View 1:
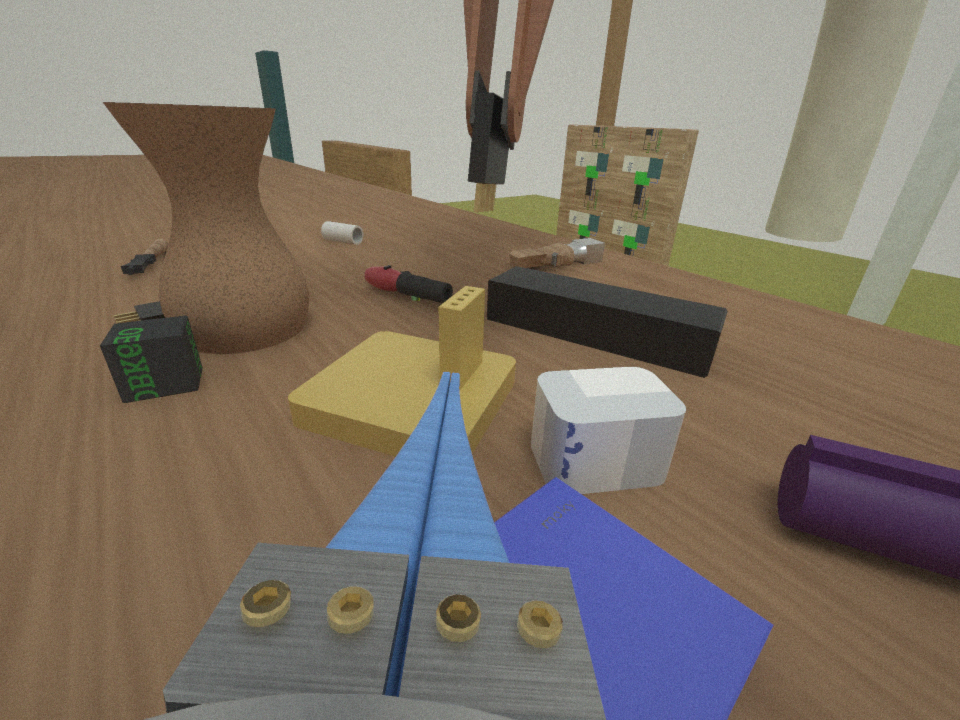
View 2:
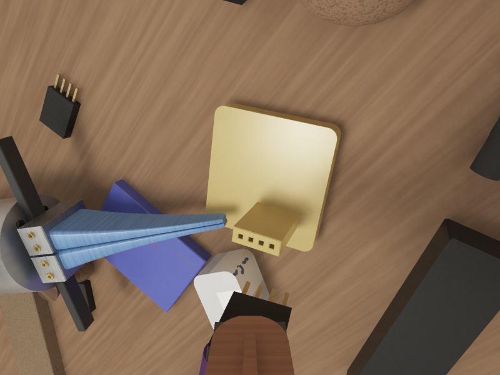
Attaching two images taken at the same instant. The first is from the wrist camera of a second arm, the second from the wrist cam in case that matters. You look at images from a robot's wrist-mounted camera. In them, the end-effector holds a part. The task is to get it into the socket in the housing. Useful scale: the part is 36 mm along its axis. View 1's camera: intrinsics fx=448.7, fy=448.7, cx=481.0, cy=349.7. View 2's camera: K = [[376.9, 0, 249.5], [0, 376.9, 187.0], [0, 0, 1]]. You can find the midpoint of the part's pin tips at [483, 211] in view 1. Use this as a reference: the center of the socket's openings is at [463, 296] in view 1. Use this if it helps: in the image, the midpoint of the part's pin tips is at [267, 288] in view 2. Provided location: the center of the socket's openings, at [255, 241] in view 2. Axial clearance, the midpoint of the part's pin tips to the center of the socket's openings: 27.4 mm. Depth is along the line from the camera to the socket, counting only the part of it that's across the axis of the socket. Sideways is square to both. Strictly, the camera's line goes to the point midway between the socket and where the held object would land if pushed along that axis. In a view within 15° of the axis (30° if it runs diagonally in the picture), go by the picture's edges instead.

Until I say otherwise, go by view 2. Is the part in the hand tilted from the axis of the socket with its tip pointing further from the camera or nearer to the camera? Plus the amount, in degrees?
0°
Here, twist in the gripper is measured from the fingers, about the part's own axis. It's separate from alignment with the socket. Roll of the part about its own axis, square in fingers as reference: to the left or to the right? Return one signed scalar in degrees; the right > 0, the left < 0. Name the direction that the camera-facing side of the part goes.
8
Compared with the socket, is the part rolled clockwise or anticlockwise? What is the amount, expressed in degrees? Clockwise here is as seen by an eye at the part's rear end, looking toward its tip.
0°
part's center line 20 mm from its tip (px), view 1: [490, 150]
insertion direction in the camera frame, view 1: [-0.03, 0.89, 0.46]
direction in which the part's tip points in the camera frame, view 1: [-0.11, 0.92, 0.38]
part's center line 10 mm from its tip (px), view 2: [261, 306]
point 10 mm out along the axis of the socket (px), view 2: [247, 251]
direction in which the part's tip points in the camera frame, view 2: [0.27, -0.39, 0.88]
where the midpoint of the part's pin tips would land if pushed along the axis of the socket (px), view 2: [287, 254]
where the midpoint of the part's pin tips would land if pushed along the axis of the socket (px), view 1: [481, 284]
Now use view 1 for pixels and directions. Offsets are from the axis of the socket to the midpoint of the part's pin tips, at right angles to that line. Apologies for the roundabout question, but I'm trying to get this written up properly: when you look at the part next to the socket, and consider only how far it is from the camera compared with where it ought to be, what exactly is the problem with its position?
It's too far from the camera
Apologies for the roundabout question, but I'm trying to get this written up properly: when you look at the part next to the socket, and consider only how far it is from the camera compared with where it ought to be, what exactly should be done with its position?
Move it closer to the camera
